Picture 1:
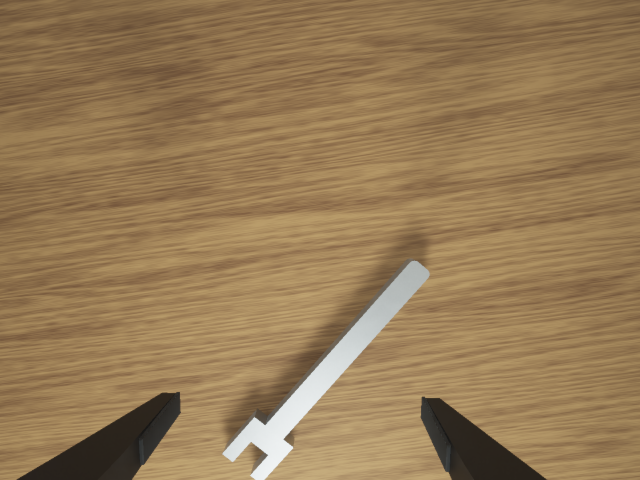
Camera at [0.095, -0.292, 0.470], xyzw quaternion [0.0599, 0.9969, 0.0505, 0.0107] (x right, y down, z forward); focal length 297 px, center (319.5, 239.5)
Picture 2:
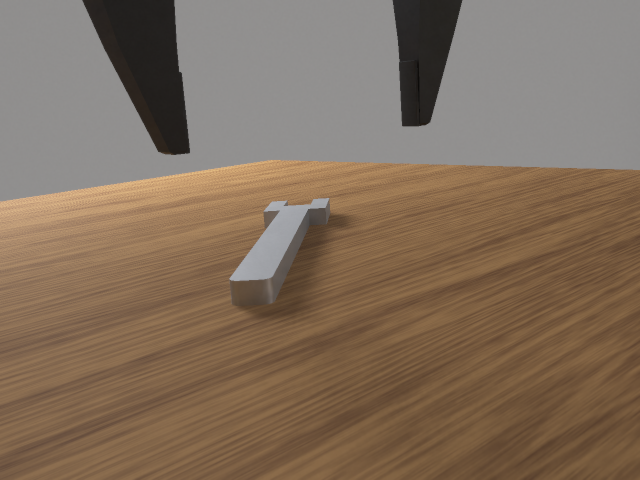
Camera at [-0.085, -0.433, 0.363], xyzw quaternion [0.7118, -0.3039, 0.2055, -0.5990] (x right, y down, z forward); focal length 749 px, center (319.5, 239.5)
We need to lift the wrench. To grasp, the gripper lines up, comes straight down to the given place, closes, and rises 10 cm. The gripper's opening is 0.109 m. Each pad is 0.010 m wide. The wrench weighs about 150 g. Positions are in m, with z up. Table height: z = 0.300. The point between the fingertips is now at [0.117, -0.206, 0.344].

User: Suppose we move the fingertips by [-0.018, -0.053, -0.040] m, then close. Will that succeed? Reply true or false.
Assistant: false

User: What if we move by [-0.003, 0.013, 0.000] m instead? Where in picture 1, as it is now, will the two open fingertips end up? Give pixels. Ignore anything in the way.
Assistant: [192, 427] and [430, 433]

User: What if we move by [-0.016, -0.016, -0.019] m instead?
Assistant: [224, 346] and [438, 350]

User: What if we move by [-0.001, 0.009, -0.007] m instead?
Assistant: [192, 409] and [418, 414]

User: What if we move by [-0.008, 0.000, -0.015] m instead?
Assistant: [210, 381] and [427, 386]
